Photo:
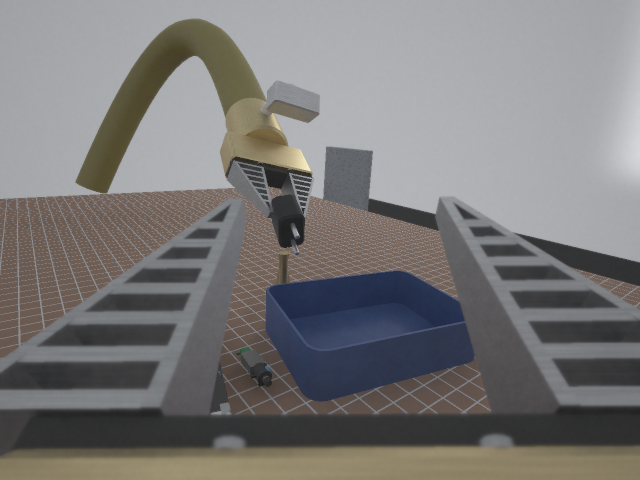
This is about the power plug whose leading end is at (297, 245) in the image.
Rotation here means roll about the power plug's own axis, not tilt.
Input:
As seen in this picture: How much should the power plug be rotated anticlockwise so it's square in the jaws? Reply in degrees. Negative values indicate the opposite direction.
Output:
-22
